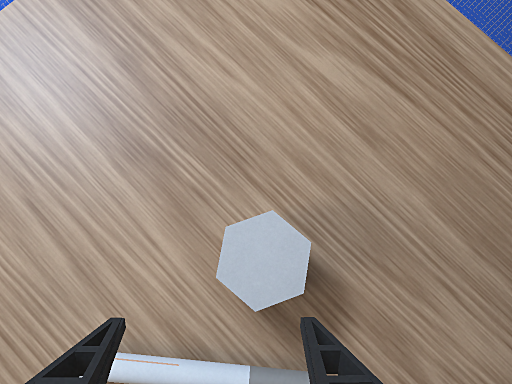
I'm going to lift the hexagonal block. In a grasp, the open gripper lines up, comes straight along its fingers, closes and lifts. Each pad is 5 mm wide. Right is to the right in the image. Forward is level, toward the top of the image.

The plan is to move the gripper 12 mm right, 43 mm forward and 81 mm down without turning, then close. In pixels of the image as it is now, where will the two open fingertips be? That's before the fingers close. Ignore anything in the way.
[191, 226] and [299, 227]

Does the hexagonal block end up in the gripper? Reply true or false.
false
